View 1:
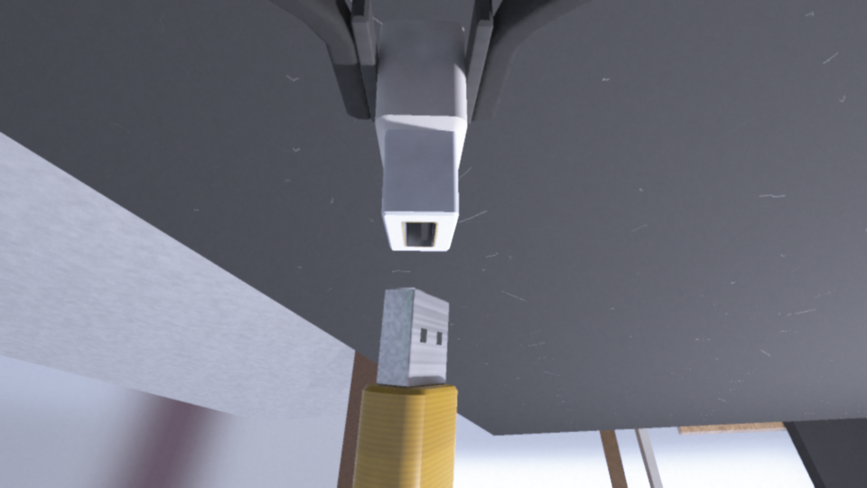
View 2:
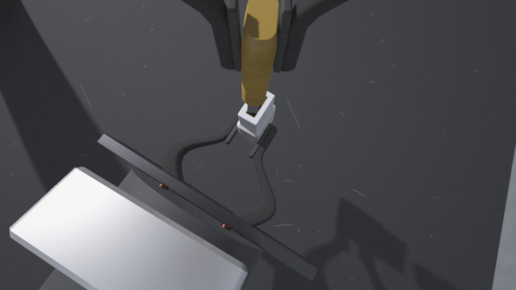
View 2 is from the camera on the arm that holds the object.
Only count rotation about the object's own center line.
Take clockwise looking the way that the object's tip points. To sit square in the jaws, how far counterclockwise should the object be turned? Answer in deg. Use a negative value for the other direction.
+3.6
